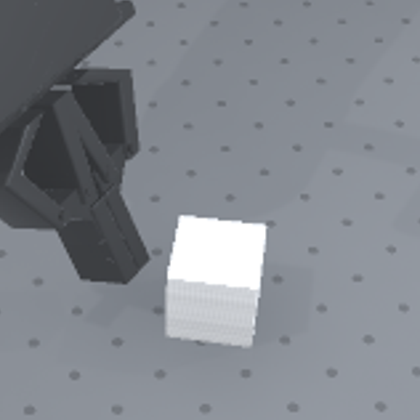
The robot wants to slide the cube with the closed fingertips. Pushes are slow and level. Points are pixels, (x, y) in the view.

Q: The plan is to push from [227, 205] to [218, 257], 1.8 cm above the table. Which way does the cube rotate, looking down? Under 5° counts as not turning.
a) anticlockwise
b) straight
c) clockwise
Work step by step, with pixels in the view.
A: In the view, it goes mostly down.
The center of mass is at [215, 281].
The push's line passes through the center of mass.
Pushing down, through the center of mass, slides it with almost no turn.
Answer: b
